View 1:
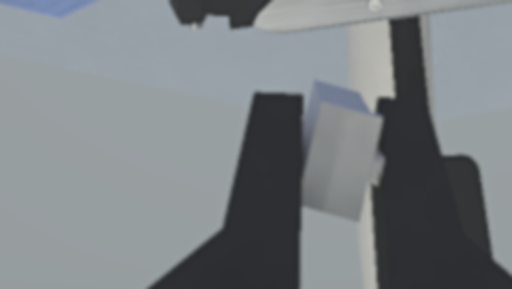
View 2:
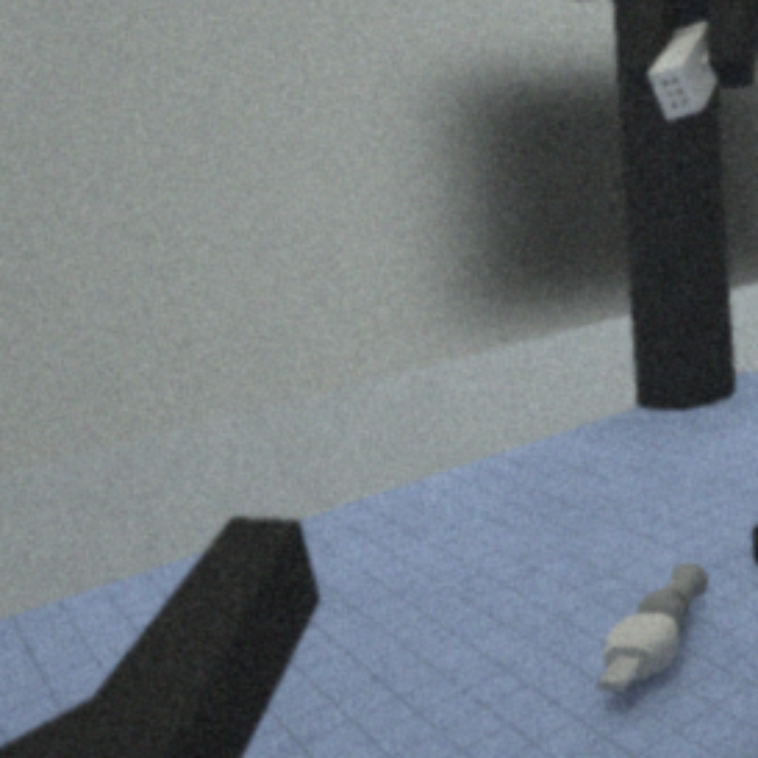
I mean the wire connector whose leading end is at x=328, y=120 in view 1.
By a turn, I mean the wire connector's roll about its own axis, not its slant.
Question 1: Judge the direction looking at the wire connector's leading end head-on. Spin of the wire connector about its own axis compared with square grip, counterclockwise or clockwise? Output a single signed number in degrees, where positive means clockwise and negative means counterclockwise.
-12
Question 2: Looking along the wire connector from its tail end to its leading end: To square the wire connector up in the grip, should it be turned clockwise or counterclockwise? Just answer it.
Counterclockwise
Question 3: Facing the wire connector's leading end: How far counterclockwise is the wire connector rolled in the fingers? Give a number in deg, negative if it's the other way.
12
